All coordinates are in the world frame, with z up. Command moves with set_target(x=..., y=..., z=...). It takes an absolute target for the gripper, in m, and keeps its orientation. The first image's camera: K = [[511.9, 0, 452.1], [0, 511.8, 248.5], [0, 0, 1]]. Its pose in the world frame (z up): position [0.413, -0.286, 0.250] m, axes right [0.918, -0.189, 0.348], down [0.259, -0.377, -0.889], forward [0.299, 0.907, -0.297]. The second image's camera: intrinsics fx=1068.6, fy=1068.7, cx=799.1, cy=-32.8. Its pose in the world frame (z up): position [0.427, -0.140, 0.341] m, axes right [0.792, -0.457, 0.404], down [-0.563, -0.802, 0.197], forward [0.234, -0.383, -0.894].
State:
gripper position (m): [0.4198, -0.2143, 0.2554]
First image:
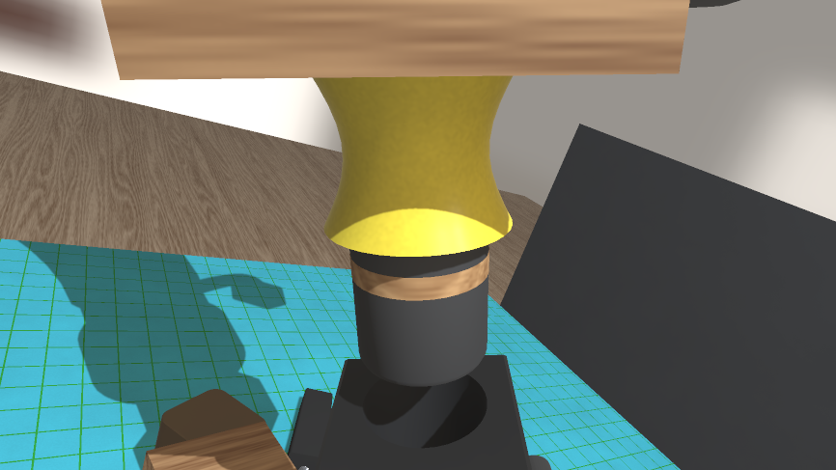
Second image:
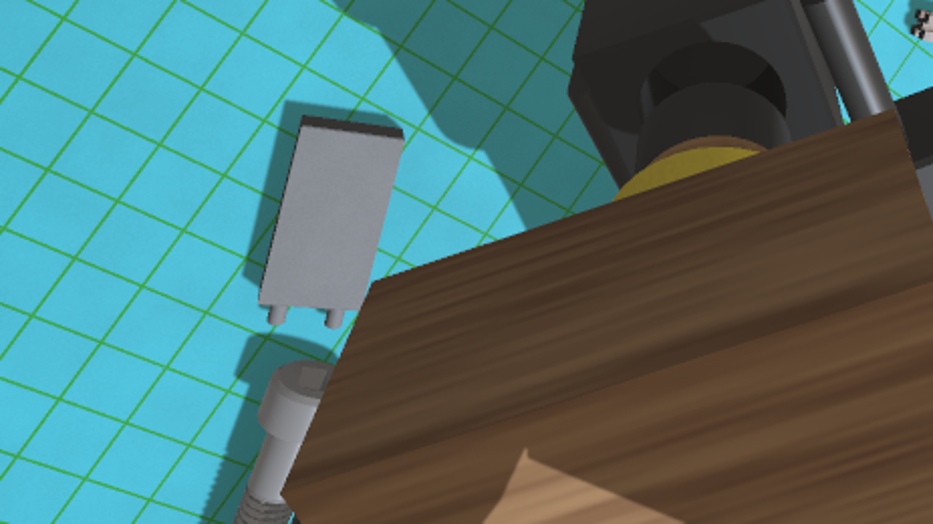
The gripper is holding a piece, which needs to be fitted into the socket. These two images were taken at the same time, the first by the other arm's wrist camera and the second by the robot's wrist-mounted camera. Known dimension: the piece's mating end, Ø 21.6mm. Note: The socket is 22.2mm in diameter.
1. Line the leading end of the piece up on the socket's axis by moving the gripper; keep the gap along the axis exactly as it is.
set_target(x=0.4197, y=-0.2143, z=0.2554)

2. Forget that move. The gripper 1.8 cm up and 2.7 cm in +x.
set_target(x=0.4468, y=-0.2143, z=0.2734)
